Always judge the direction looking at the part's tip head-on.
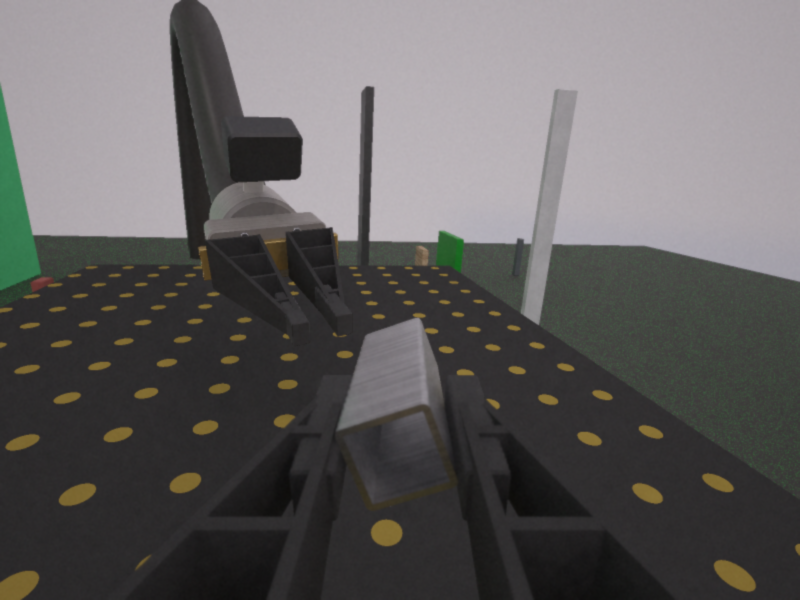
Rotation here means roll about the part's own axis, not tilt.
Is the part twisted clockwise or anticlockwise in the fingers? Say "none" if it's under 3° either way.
Clockwise
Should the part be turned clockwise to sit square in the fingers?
No
